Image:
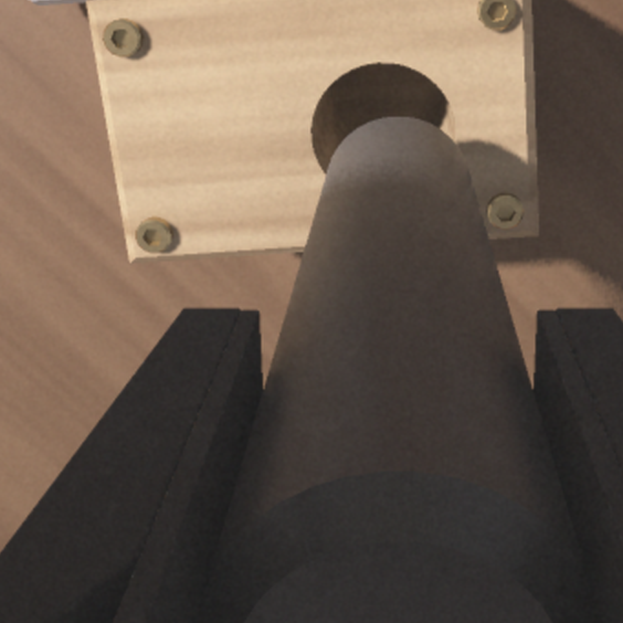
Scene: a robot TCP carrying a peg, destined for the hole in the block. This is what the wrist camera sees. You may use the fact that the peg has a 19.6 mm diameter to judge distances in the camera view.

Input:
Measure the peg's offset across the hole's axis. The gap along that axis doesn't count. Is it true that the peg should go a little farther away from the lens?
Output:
No
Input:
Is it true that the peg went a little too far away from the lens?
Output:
Yes
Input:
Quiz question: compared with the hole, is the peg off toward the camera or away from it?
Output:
Away from it
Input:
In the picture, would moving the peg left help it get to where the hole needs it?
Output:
Yes
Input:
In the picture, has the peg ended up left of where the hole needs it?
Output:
No
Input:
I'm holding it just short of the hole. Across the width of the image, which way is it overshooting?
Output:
To the right.
